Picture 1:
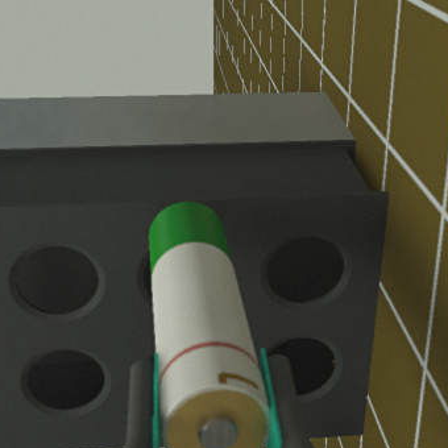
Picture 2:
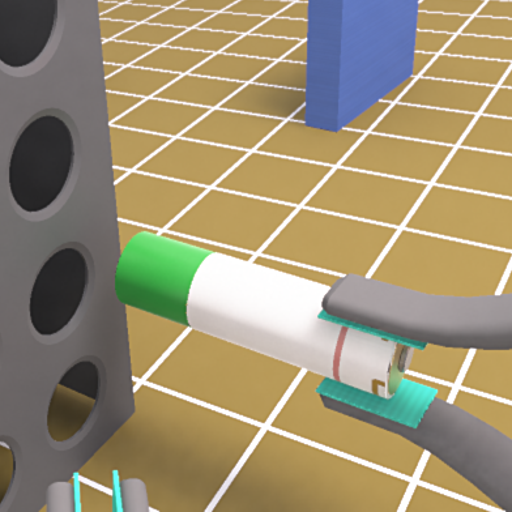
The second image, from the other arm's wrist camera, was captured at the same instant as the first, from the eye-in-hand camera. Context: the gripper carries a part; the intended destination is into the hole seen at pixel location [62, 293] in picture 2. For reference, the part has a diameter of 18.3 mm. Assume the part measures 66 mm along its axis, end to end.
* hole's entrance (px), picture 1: (183, 277)
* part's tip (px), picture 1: (186, 234)
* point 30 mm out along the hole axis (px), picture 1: (188, 353)
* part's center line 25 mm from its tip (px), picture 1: (195, 292)
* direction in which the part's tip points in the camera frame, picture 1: [-0.13, -0.34, 0.93]
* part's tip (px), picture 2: (134, 267)
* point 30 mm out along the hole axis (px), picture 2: (171, 332)
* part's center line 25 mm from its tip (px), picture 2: (226, 297)
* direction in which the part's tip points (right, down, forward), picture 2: [-0.82, -0.24, 0.51]
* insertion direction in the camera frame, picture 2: [-0.80, -0.22, 0.55]
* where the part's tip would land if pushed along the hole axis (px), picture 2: (108, 259)
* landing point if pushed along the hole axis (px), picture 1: (185, 218)

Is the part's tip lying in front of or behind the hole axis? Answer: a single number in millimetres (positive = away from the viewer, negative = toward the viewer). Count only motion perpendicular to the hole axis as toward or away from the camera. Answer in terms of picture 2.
+14.0

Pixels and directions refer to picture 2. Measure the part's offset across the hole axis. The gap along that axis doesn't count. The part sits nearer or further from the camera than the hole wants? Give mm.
Further, 14.0 mm.

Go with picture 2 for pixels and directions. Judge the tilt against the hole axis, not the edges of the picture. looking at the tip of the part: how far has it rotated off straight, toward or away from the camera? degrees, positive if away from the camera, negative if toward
-3°

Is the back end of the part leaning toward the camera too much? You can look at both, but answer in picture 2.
No

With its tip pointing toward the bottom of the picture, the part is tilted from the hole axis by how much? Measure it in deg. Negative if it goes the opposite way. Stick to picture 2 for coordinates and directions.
0

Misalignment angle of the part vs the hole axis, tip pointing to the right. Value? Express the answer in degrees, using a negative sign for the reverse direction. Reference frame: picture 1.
-2

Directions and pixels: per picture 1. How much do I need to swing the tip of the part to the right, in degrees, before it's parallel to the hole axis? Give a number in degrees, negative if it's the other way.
+2
